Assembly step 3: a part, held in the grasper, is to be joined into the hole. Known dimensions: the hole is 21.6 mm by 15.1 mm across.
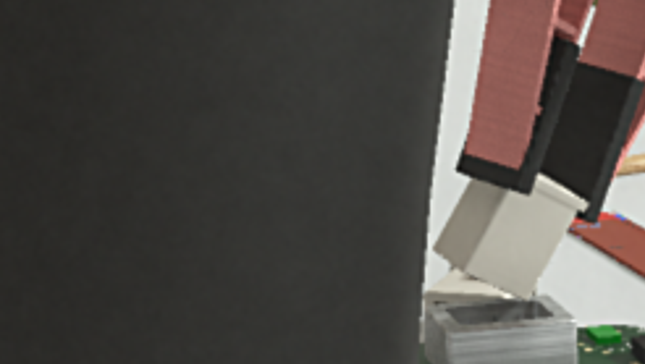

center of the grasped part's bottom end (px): (479, 275)
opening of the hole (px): (499, 312)
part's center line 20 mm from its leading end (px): (522, 197)
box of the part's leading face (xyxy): [429, 248, 529, 302]
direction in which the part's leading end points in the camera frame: [-0.49, 0.87, 0.04]
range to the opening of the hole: 48.9 cm
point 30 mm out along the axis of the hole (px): (497, 179)
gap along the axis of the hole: 6.4 mm
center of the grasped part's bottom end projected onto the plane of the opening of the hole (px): (480, 303)
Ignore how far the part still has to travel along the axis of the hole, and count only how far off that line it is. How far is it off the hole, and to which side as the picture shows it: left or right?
4.3 mm to the left
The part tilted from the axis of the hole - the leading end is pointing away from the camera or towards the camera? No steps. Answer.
towards
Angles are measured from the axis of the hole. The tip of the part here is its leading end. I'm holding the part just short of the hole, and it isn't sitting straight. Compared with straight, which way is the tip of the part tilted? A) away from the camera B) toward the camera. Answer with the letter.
B
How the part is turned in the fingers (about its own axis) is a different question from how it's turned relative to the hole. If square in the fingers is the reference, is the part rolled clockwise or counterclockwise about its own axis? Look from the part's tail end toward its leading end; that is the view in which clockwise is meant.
clockwise
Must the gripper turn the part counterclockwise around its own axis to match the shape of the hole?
no
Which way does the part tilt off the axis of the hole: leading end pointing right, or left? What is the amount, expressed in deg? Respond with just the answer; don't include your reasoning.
left, 30.1 deg
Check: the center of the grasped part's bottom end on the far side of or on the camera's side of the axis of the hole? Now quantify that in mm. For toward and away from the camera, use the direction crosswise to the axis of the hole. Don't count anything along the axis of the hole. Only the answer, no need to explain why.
far side, 8.0 mm
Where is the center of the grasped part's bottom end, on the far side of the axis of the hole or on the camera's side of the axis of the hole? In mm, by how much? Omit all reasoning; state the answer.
far side, 8.0 mm
